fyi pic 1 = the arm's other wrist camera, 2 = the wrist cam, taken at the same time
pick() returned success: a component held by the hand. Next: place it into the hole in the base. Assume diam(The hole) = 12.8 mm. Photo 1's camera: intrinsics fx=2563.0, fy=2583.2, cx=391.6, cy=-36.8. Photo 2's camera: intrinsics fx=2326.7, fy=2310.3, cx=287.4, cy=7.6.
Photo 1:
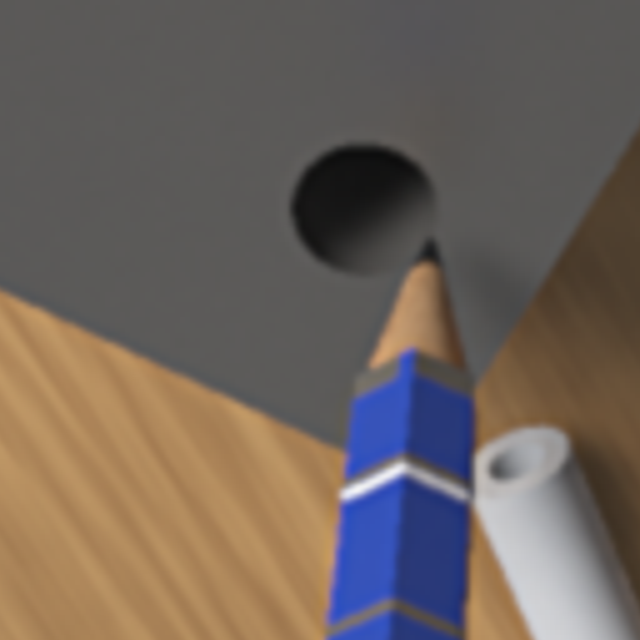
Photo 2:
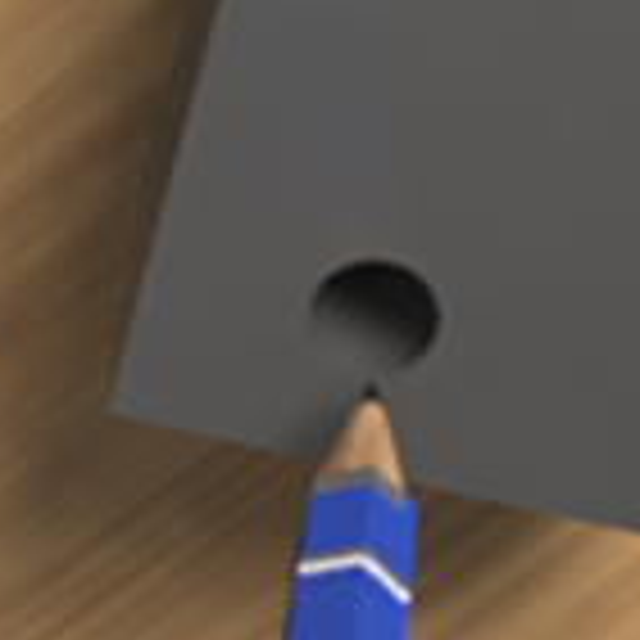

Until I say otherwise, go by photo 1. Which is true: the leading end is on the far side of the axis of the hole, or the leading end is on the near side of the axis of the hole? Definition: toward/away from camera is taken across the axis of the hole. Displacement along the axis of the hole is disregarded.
far side
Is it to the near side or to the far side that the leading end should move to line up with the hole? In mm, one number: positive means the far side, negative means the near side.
-1.1
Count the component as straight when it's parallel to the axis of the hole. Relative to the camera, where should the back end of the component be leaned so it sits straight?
Toward the camera
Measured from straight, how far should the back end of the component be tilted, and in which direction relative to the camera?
5.2°, toward the camera
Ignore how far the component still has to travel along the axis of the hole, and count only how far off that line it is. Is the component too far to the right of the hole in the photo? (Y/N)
Y
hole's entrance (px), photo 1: [364, 210]
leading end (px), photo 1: [430, 243]
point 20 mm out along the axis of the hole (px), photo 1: [353, 329]
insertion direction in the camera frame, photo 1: [0.04, -0.38, 0.93]
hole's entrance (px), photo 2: [373, 318]
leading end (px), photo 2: [371, 387]
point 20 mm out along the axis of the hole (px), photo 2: [381, 425]
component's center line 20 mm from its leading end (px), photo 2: [358, 500]
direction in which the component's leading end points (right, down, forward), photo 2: [0.09, -0.35, 0.93]
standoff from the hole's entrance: 3.0 mm
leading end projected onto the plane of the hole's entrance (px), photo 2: [370, 372]
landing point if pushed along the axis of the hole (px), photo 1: [431, 226]
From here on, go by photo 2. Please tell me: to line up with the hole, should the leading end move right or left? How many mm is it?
right, 0.6 mm
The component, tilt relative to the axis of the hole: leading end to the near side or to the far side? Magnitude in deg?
far side, 0.7°
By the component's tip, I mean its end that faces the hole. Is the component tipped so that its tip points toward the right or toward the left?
Its tip points toward the right.
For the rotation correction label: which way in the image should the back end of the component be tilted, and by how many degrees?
Right, 5.3°
